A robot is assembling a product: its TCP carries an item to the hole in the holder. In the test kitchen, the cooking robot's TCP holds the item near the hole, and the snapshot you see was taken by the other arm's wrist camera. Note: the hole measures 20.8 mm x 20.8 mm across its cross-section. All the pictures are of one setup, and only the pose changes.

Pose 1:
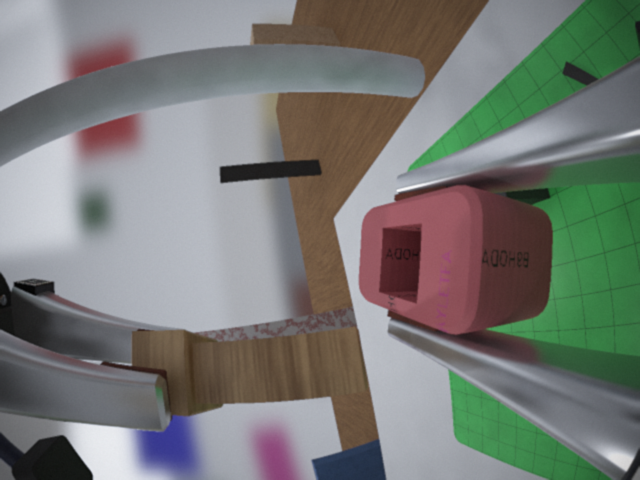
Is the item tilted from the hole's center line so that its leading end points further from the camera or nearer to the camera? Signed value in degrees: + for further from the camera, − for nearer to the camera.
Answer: -18
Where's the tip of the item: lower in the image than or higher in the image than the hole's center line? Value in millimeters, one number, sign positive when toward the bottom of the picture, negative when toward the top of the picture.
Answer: 28
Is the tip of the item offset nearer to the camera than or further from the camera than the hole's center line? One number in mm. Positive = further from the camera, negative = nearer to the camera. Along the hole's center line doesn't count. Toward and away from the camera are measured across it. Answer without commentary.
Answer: 10
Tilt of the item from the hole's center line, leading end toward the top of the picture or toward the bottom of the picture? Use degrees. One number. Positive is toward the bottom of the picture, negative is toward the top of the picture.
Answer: -7
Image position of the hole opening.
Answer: x=398, y=261

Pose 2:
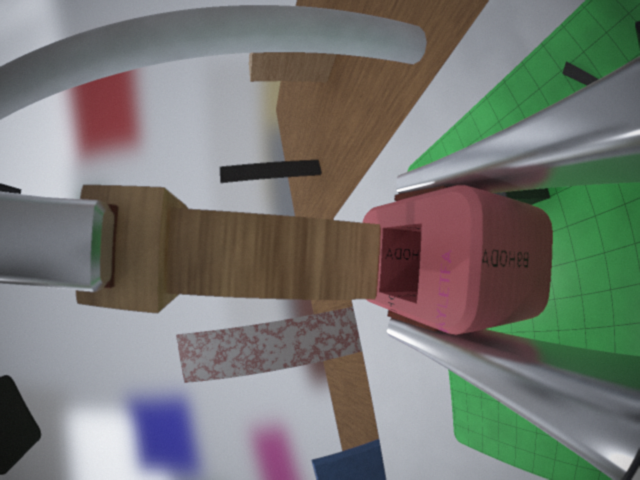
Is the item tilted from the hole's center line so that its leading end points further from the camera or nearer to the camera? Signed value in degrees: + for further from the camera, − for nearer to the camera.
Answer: 0
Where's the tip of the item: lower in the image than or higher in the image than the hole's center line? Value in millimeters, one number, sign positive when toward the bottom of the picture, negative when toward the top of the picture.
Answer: 0
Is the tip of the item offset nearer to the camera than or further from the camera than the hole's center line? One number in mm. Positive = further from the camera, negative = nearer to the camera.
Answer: 0
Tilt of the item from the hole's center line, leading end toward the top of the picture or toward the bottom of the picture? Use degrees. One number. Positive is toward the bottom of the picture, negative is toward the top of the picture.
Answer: 0
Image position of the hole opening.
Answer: x=398, y=261

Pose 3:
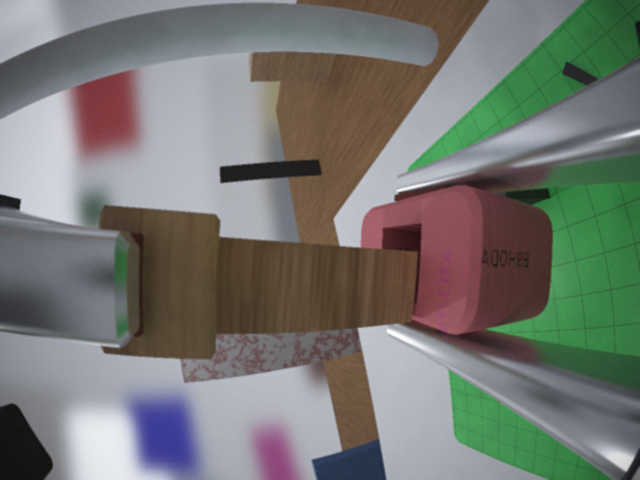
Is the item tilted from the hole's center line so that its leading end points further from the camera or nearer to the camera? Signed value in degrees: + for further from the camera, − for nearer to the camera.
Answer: 8
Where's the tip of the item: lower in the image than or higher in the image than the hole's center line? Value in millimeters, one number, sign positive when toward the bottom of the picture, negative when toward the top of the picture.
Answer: 6
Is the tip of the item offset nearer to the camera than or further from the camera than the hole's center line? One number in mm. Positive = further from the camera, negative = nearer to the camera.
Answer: -1
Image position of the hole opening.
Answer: x=398, y=261

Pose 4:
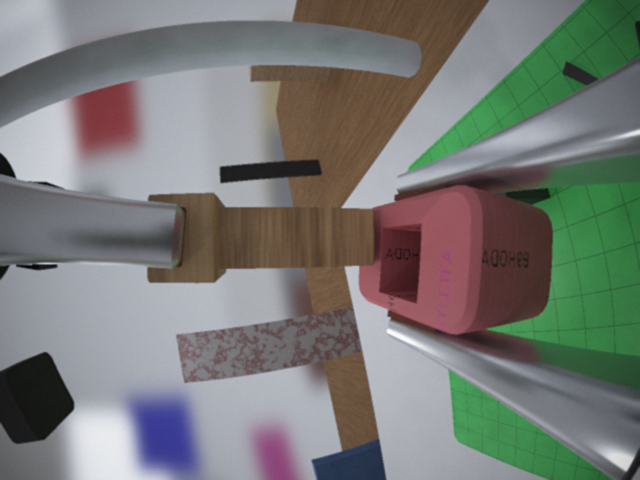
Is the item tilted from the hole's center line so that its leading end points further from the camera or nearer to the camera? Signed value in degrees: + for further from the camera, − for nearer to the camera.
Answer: -4
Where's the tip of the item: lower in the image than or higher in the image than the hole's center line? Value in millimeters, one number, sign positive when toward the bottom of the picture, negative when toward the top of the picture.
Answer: -7
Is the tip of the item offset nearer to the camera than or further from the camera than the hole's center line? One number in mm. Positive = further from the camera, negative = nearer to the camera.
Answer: 21
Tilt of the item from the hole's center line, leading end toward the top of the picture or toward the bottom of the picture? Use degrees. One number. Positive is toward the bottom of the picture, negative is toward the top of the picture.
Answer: -4
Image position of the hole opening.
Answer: x=398, y=261

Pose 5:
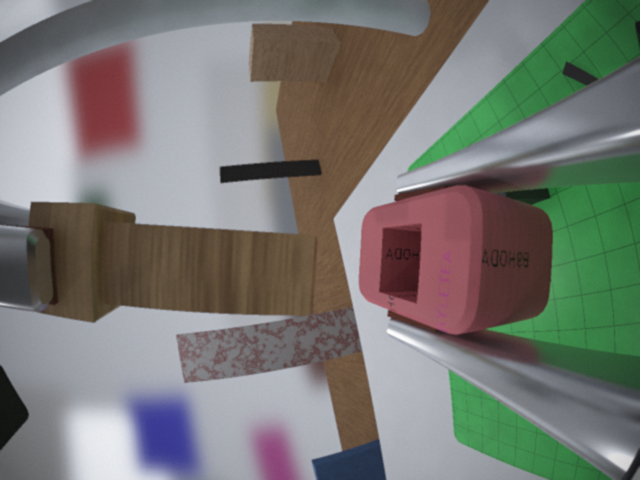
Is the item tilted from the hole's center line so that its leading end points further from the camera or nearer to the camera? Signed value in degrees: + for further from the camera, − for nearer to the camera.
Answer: 0
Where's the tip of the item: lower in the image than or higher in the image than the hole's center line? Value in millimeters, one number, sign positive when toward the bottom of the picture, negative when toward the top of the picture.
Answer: 4
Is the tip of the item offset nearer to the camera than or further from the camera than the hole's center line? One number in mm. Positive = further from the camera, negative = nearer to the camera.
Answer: 1
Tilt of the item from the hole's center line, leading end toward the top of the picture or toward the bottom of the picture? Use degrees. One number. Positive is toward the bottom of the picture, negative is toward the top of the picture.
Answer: 0
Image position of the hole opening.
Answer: x=398, y=261

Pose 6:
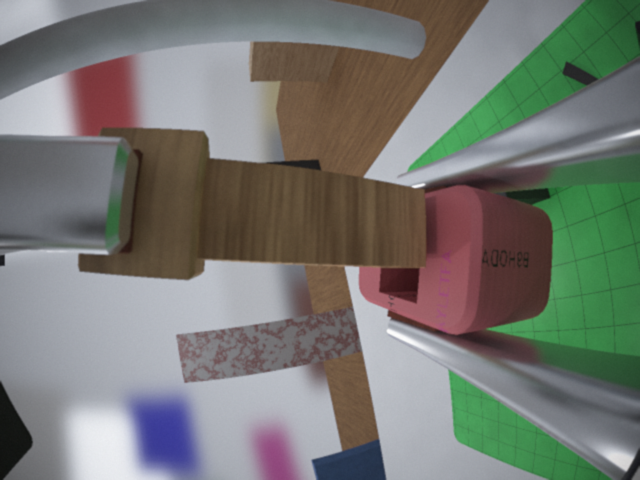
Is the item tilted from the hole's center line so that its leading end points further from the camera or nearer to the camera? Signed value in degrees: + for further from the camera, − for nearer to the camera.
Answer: 3
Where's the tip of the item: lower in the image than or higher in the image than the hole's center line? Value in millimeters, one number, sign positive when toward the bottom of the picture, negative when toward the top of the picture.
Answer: -8
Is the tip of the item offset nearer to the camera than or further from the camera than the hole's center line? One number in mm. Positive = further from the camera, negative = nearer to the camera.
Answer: -8
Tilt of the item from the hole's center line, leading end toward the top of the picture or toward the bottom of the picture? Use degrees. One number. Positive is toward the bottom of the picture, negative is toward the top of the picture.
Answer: 0
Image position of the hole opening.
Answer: x=398, y=261

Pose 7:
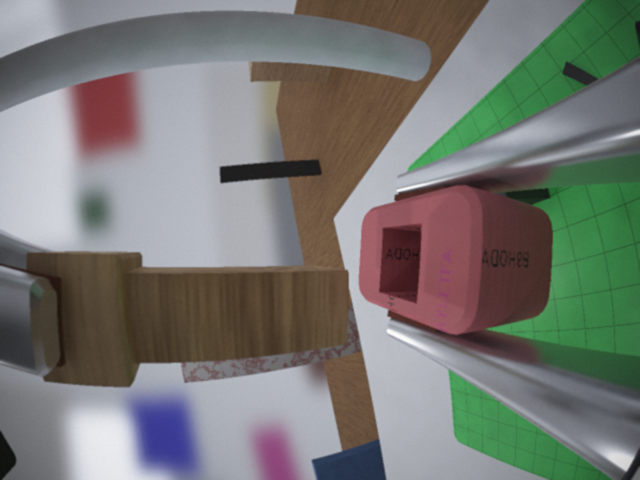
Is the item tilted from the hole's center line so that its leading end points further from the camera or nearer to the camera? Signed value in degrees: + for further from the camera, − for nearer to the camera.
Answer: 9
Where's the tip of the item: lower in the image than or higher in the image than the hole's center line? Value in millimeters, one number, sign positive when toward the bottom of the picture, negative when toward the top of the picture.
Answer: 11
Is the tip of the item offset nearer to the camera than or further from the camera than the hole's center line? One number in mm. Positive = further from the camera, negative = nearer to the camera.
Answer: 2
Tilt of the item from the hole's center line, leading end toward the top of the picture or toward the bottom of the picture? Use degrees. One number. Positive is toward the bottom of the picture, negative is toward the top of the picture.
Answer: -4
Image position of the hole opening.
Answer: x=398, y=261

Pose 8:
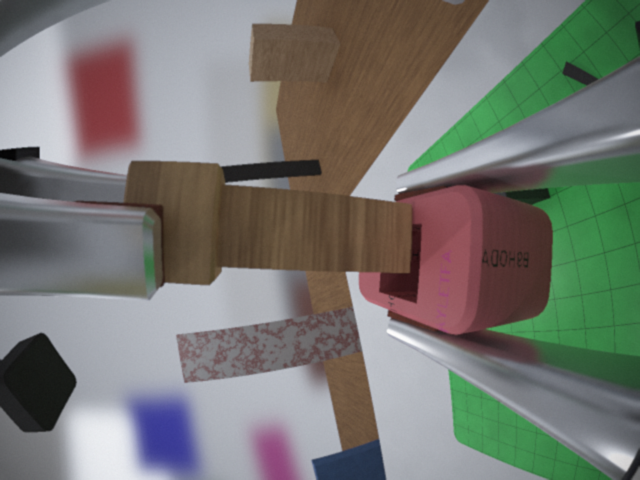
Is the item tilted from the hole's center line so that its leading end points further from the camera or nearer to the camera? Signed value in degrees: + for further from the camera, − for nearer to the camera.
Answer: -1
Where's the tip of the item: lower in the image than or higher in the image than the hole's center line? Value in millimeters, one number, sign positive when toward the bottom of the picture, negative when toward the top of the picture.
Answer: -6
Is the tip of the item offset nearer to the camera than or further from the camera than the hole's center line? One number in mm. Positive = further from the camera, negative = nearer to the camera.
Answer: 2
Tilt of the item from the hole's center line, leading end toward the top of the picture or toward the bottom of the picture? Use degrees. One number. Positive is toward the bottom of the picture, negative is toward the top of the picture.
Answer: 0
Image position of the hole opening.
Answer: x=398, y=261
